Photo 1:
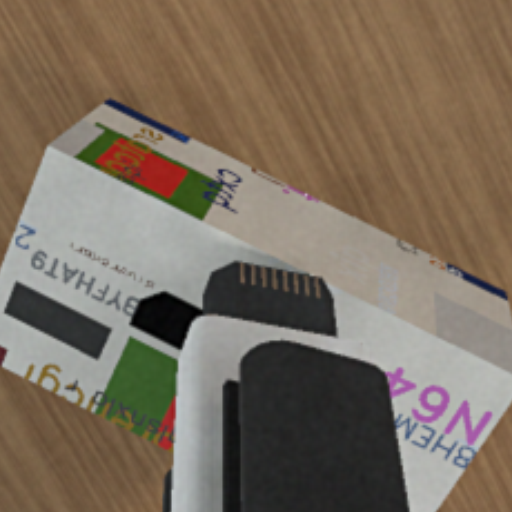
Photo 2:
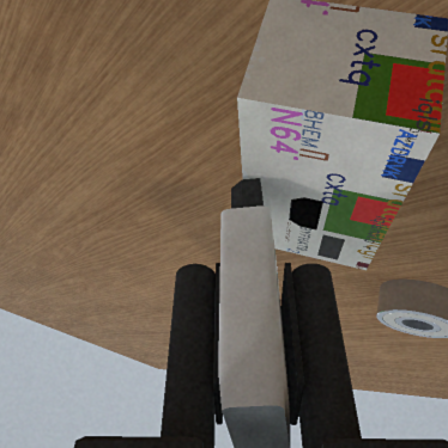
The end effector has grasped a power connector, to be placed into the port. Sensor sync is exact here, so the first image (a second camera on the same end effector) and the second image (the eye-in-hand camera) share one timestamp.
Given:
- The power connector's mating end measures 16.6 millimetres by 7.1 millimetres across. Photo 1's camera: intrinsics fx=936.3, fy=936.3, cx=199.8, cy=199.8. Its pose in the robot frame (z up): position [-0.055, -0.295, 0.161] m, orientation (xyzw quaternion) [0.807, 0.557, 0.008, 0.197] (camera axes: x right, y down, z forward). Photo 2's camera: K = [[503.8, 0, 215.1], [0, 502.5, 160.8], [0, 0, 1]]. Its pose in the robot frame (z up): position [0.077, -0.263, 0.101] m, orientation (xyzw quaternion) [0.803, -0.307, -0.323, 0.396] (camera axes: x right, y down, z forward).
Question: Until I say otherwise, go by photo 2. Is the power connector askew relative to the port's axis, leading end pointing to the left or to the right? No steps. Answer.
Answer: Left

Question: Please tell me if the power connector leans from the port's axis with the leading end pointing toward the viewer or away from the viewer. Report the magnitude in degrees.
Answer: Away, 20°

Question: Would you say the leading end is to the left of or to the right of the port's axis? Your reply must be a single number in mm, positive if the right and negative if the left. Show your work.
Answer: Leading end at (248, 203), port at (304, 213)
Gap along the axis ≈ 3.8 mm
Pushed straight in, it lands at (252, 189)
Its miss has a component of 56.5 px to the left
Scale that way ≈ 4.06 px/mm
Offset = 56.5 / 4.06 = 13.9 mm
Answer: -13.9

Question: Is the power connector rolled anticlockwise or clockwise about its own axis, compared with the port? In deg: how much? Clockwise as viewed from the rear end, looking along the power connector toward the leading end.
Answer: Anticlockwise, 7°

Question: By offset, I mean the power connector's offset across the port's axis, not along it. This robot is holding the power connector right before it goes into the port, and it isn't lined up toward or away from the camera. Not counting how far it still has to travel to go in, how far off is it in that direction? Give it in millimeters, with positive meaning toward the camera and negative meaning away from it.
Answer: +5.5 mm

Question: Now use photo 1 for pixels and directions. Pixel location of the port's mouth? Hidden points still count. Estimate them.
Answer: (192, 330)

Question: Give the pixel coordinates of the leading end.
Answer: (271, 286)

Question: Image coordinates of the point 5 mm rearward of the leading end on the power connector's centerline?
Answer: (272, 314)

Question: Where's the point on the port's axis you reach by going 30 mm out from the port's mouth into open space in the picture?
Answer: (134, 453)

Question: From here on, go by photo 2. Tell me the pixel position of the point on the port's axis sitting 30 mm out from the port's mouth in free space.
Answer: (279, 331)

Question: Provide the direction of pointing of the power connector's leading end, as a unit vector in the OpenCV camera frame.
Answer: [0.02, -0.66, 0.75]

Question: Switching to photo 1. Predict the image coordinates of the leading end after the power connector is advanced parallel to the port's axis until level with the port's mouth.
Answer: (274, 274)

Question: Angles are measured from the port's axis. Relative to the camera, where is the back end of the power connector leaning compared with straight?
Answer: Away from the camera
